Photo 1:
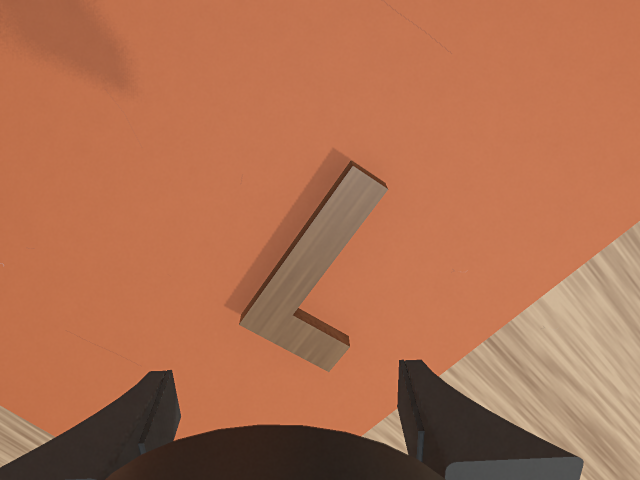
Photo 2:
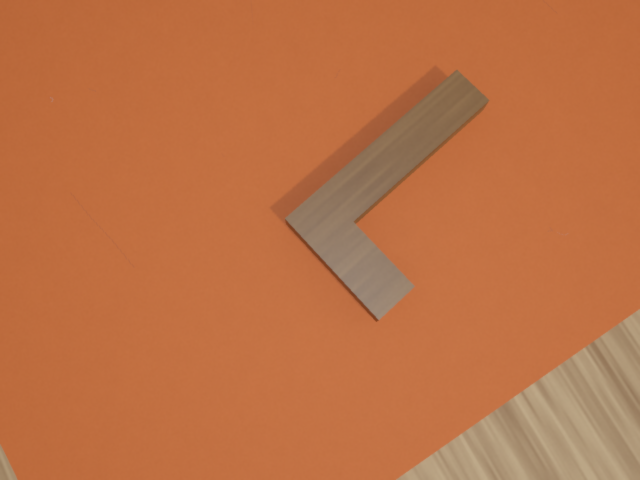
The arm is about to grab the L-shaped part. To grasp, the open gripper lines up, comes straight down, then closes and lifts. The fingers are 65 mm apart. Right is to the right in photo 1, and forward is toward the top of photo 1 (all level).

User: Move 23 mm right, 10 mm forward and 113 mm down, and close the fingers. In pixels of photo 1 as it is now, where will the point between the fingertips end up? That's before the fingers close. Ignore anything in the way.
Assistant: (341, 214)

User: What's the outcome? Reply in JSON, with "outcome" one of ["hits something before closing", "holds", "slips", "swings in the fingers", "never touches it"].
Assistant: {"outcome": "holds"}
